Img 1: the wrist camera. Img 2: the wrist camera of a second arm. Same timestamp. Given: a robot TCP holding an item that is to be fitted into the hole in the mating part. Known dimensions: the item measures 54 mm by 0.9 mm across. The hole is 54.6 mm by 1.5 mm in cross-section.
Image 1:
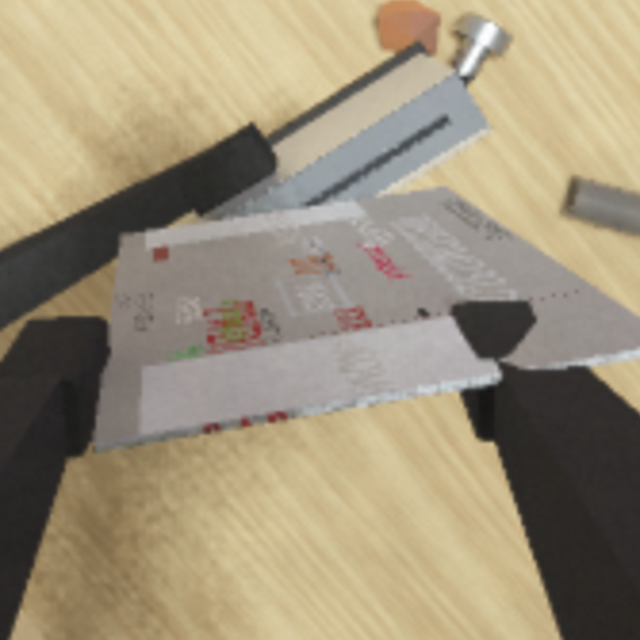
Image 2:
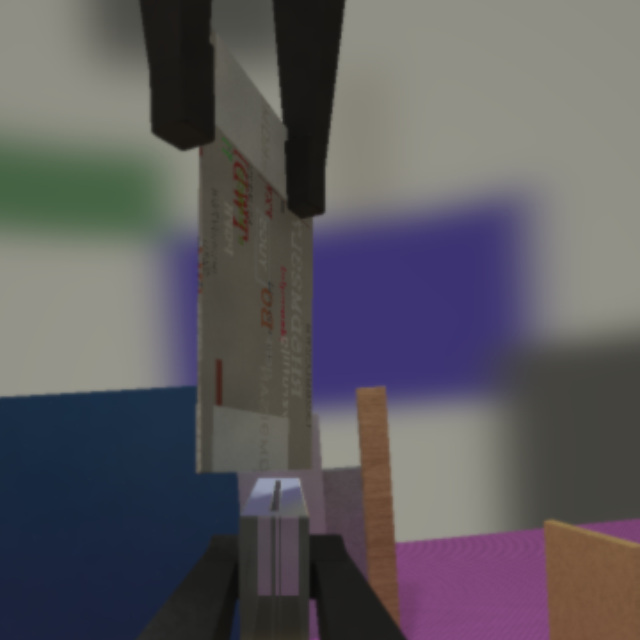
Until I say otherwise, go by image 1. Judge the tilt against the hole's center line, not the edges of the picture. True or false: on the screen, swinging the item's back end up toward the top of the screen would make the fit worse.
True

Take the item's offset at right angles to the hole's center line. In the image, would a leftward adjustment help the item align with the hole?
No

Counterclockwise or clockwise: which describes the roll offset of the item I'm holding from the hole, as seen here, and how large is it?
Clockwise, 25°.

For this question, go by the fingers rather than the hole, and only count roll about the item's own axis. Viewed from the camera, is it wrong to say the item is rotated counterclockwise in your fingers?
No

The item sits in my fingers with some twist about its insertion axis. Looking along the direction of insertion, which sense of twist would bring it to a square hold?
Clockwise

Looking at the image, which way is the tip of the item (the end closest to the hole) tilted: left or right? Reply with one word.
left

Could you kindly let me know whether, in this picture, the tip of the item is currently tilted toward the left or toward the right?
The tip is tilted toward the left.
